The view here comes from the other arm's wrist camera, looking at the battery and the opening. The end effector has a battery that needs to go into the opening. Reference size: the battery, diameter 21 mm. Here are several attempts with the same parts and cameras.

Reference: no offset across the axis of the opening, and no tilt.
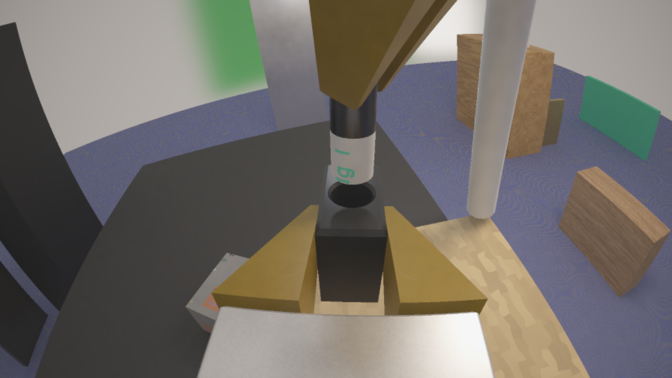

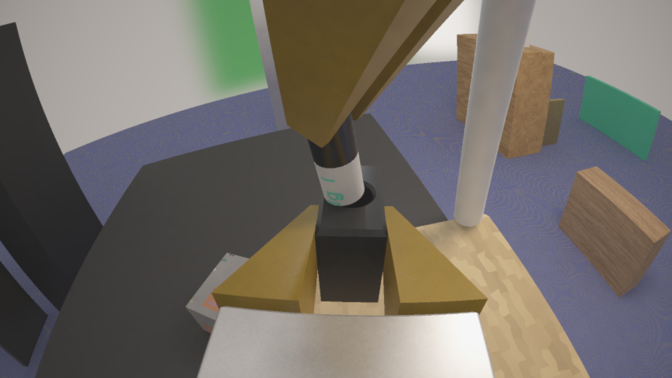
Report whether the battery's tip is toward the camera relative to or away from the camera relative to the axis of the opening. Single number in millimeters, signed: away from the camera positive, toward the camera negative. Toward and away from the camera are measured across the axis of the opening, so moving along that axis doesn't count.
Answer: -2.6

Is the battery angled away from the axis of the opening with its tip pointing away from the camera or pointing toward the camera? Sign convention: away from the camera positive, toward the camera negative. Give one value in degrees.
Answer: 7.8
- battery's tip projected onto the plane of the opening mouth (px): [344, 195]

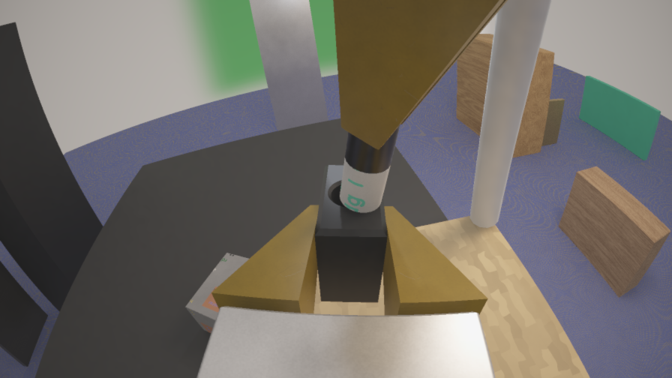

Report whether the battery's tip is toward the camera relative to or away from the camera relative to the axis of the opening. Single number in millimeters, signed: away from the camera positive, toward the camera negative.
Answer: -6.6

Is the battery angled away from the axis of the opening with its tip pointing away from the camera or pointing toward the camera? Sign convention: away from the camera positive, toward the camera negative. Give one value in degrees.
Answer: 5.3
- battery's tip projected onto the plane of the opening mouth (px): [360, 200]

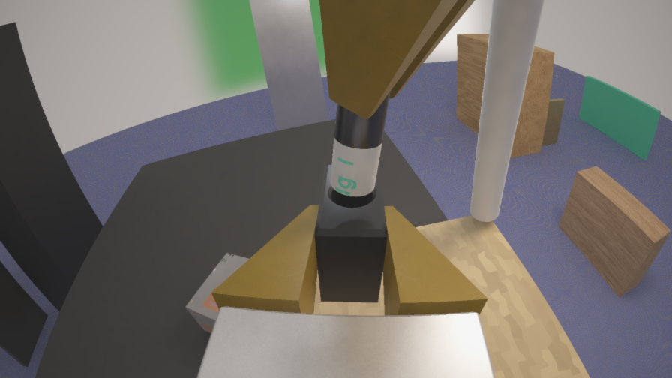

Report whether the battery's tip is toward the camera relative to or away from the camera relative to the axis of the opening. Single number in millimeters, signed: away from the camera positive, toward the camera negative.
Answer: -9.4

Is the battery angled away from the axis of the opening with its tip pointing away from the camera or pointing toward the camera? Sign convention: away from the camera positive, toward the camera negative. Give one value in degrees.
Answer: -1.1
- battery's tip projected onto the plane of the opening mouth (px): [352, 203]

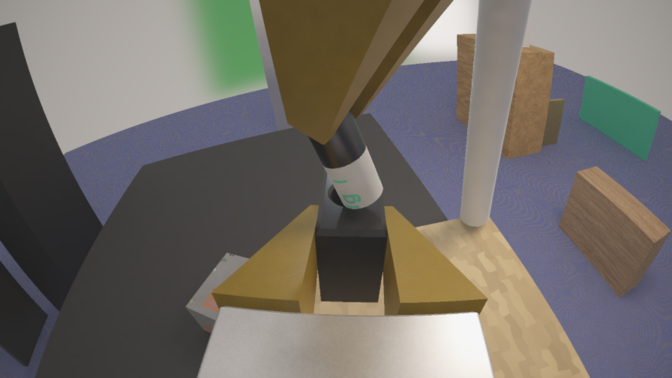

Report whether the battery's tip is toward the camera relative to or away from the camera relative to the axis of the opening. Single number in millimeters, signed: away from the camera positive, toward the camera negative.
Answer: -9.4

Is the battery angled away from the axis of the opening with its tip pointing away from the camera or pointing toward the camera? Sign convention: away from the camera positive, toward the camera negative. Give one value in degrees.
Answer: 1.9
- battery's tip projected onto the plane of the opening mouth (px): [362, 204]

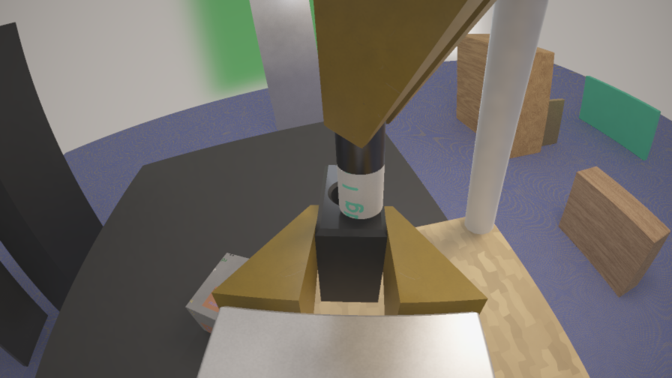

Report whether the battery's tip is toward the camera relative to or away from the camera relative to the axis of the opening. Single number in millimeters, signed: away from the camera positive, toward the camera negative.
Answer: -13.8
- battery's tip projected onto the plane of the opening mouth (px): [360, 209]

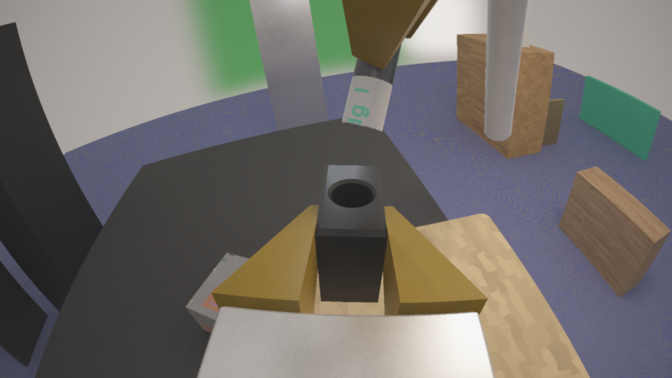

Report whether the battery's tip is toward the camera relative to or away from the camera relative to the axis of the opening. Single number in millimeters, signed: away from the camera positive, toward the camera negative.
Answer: 14.8

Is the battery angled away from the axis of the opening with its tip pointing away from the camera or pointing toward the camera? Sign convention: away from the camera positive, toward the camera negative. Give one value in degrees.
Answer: -28.6
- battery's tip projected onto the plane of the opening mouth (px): [360, 176]
